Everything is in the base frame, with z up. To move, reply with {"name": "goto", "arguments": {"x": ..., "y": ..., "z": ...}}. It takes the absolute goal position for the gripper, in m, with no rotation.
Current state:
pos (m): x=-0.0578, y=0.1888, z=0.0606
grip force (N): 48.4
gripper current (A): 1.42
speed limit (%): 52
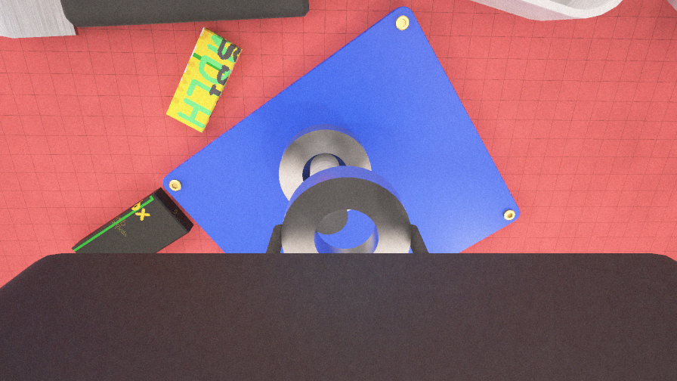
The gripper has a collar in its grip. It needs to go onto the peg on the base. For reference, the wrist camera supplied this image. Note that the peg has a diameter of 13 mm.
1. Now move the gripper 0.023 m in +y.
{"name": "goto", "arguments": {"x": -0.0578, "y": 0.2118, "z": 0.0606}}
